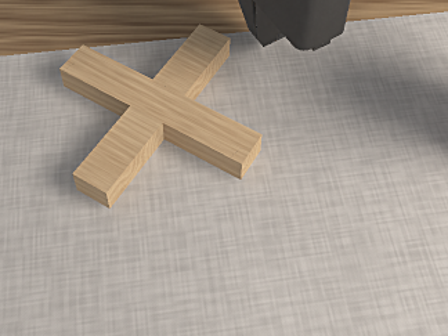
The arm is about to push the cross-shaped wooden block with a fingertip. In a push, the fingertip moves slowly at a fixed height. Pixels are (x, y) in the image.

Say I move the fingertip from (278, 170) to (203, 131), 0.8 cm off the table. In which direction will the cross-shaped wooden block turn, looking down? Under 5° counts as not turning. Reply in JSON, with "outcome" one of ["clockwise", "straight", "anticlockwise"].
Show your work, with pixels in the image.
In the image, it goes mostly left.
The center of mass is at (158, 109).
The push's line passes through the center of mass.
Pushing left, through the center of mass, slides it with almost no turn.
Answer: {"outcome": "straight"}
